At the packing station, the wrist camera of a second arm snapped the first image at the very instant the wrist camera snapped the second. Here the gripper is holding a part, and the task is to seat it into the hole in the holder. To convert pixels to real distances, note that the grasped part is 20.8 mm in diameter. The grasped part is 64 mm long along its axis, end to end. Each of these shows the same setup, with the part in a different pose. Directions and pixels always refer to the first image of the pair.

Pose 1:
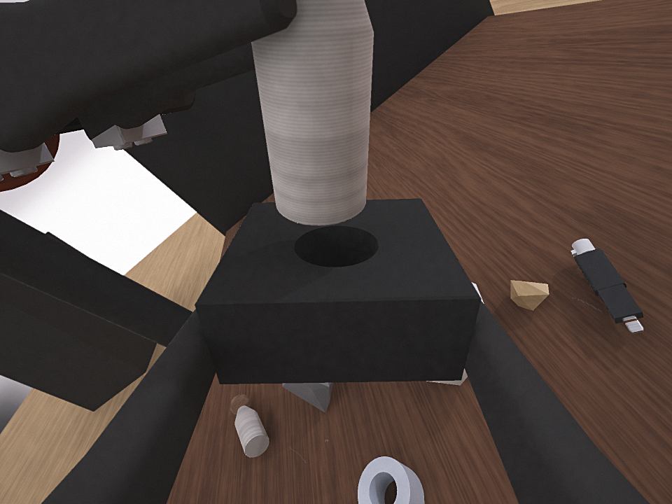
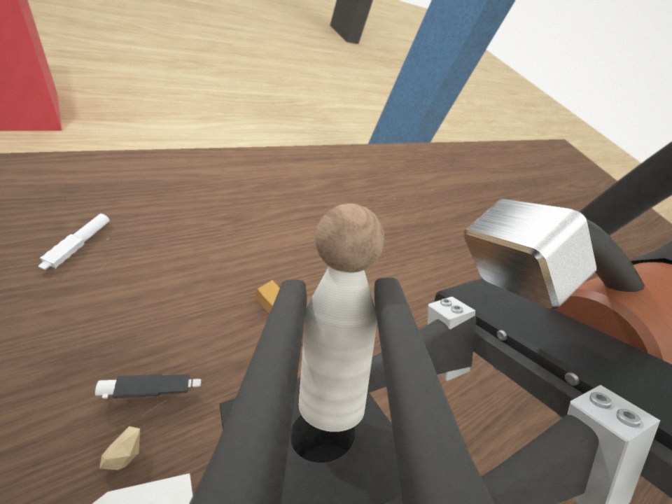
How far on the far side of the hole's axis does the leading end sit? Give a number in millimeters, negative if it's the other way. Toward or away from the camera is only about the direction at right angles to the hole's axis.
-2

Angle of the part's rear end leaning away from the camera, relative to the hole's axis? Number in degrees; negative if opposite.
-8
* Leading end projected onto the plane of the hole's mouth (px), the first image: (323, 249)
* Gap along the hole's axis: 13 mm

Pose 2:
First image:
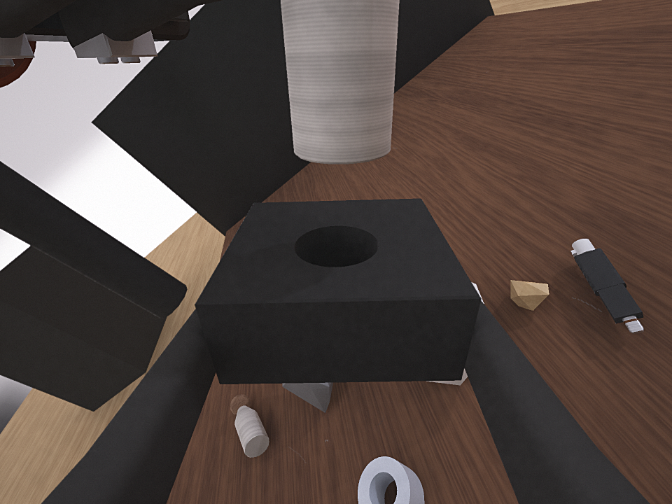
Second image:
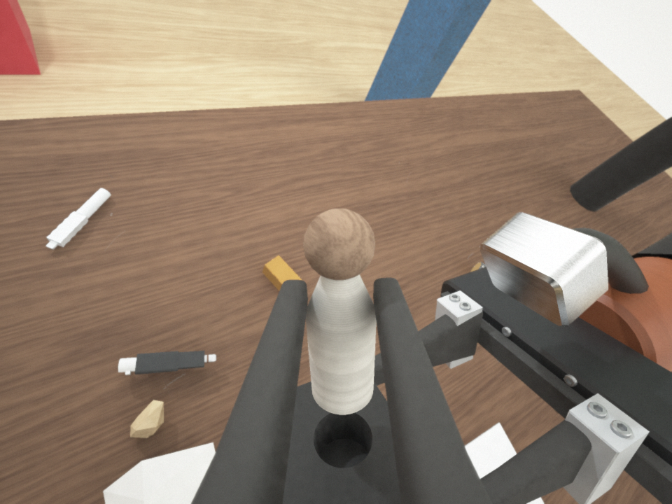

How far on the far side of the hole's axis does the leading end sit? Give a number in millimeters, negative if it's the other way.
-1

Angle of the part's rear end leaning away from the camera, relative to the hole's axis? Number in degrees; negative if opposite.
-1
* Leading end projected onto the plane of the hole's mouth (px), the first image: (344, 246)
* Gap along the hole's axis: 24 mm

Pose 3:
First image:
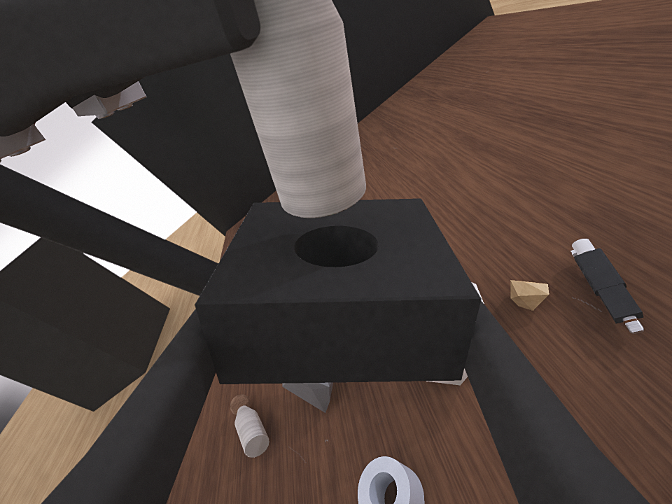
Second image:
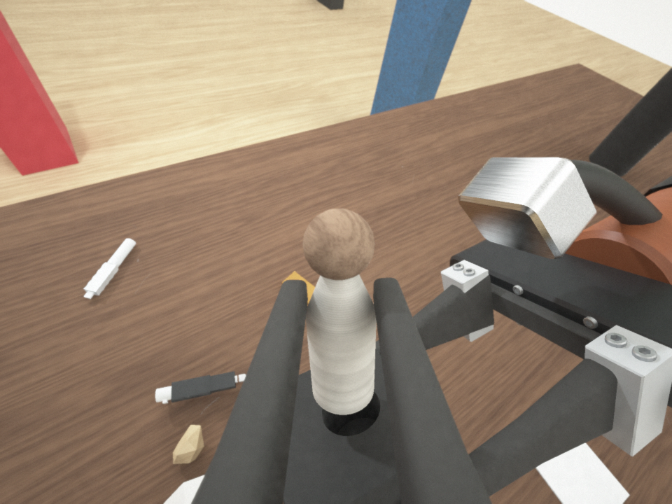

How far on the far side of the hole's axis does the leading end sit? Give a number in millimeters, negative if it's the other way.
1

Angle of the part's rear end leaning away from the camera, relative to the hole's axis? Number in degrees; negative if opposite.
-9
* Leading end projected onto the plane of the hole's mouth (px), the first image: (326, 242)
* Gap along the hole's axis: 13 mm
